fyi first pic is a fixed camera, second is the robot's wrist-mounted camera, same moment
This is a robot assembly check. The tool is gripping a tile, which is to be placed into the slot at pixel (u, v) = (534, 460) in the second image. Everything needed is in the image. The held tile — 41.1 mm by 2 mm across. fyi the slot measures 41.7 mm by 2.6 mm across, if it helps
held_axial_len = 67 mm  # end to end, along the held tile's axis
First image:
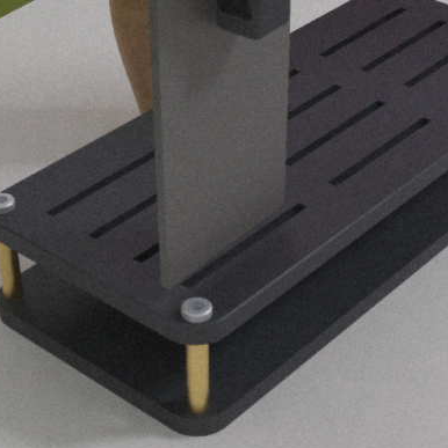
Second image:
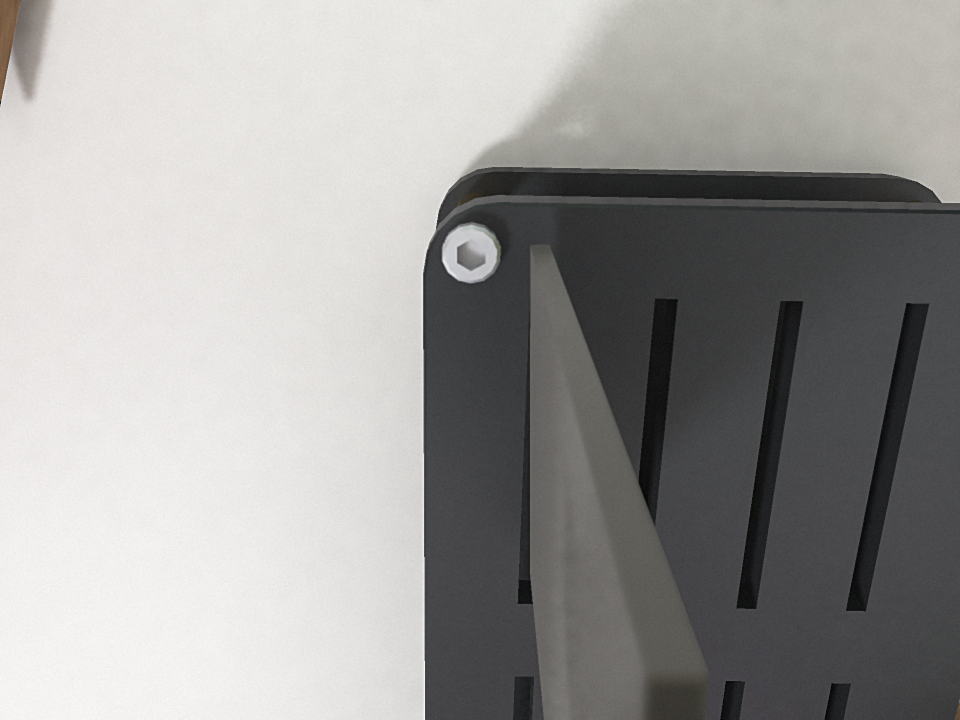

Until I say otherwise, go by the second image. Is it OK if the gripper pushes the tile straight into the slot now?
No. Twist the tile 2° clockwise, as seen from its back end. Move the tile 1 mm left and 7 mm farther from the camera. Then slide it straight in.
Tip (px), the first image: [225, 243]
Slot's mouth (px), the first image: [246, 243]
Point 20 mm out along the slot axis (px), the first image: [247, 168]
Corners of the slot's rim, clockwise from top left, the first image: [179, 284], [298, 202], [307, 206], [188, 288]
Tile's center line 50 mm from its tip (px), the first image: [224, 35]
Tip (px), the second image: [538, 420]
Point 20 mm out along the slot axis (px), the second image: [545, 551]
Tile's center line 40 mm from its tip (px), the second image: [575, 649]
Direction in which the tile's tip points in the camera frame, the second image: [0.01, -0.33, 0.94]
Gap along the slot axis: 4 mm
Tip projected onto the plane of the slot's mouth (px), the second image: [536, 407]
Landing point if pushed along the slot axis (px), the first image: [225, 257]
